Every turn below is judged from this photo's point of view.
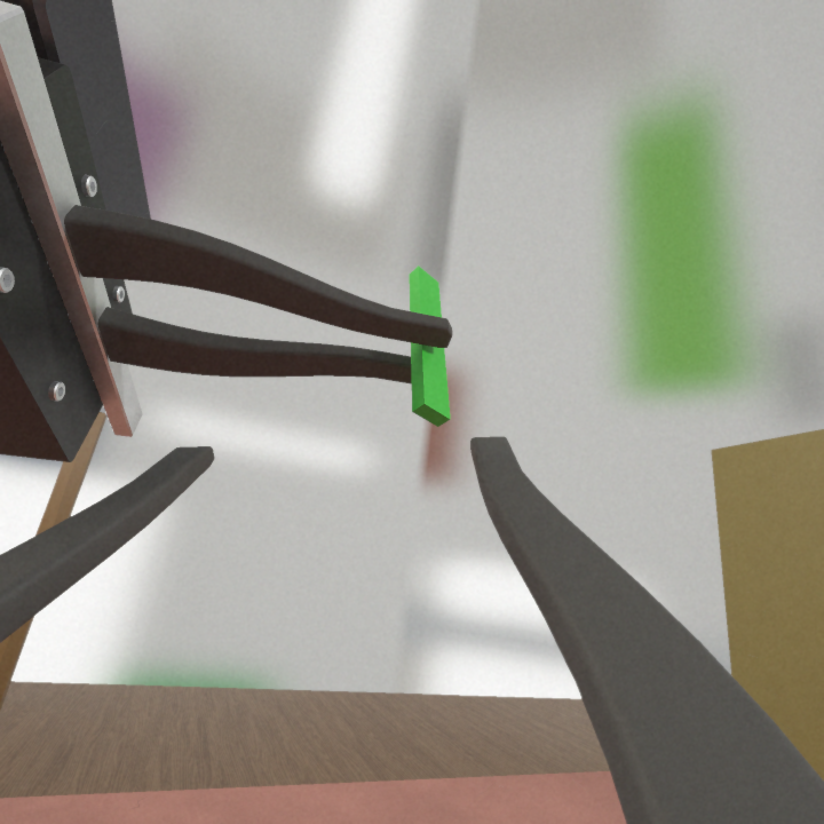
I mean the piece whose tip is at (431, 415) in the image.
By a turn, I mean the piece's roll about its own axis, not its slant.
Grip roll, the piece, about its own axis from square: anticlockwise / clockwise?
Clockwise
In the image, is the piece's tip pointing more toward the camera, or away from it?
Toward
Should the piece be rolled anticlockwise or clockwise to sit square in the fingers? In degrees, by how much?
Anticlockwise, 29°
